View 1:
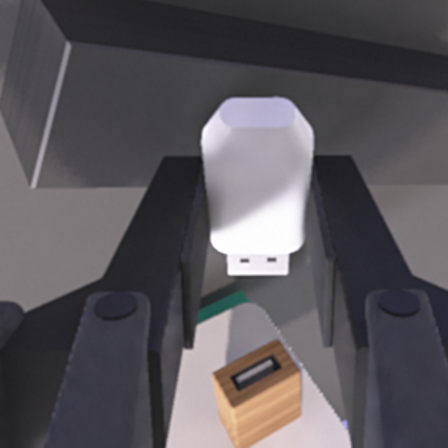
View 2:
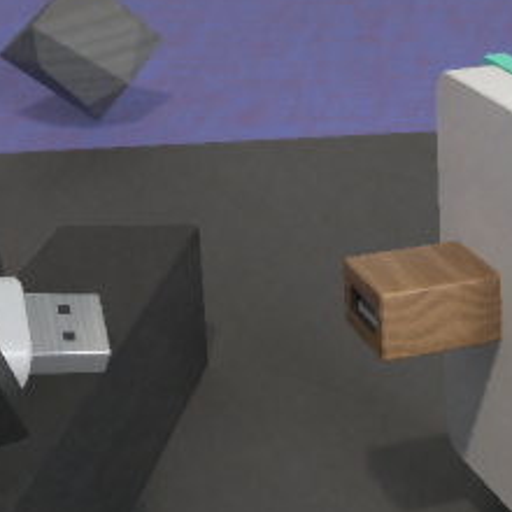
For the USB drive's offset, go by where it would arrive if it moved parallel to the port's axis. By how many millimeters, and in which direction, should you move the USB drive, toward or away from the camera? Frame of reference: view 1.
2 mm away from the camera
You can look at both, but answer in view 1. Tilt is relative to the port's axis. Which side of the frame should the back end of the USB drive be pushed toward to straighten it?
Left
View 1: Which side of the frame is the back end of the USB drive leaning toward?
Right
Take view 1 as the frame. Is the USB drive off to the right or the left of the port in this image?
The right
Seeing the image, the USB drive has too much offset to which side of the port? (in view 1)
The right
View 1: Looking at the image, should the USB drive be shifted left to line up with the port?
Yes
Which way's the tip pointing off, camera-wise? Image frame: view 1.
Away from the camera.
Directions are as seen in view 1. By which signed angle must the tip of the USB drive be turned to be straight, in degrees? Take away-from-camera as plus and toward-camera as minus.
-11°
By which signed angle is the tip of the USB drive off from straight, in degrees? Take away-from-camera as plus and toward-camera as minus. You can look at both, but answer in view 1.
+11°
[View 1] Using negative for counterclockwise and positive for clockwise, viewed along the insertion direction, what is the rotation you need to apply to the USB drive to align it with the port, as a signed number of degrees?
-29°
